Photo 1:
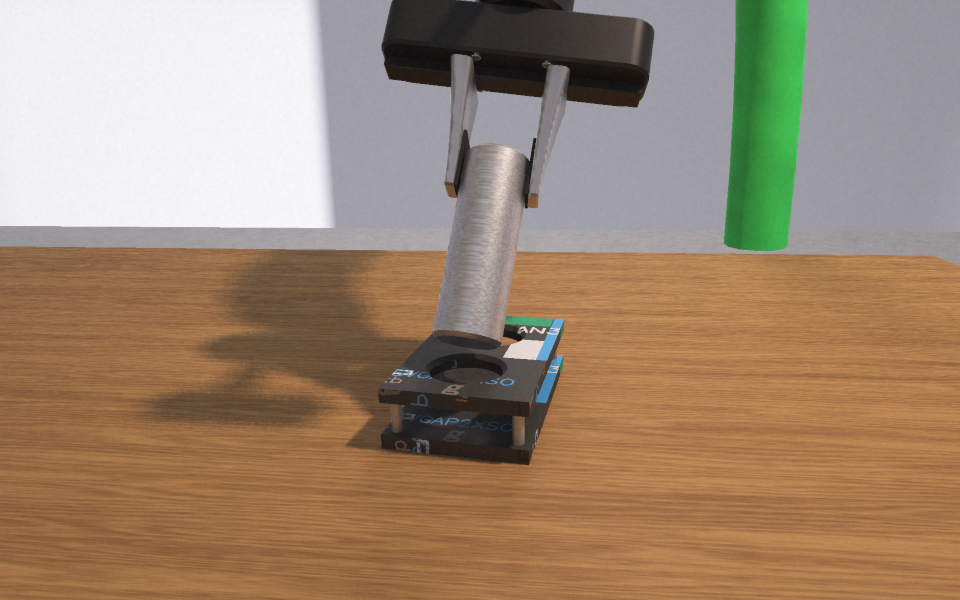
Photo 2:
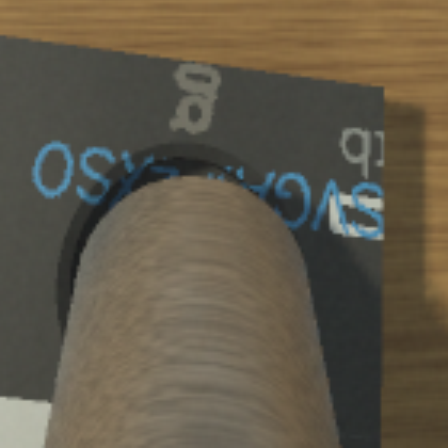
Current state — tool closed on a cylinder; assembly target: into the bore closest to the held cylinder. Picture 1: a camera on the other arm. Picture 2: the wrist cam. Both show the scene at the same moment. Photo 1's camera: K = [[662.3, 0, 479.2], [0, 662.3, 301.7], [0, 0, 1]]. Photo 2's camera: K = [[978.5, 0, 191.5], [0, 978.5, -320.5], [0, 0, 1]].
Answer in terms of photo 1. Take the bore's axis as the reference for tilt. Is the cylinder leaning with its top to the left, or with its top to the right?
Top to the right
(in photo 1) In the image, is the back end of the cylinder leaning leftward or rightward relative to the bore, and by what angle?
Rightward, 10.8°
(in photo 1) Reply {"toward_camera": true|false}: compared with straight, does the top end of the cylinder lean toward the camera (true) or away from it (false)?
{"toward_camera": false}
